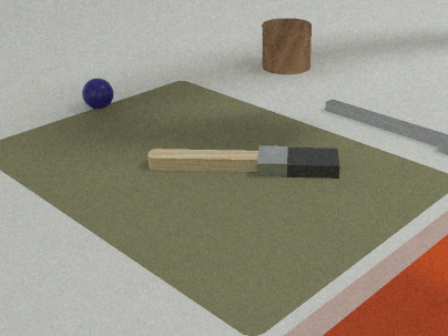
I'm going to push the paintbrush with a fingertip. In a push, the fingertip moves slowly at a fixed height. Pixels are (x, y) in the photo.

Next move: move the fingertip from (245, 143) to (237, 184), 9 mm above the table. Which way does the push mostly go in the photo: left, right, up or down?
down

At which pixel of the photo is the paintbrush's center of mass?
(256, 161)

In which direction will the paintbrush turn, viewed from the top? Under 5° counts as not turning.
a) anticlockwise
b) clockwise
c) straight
a
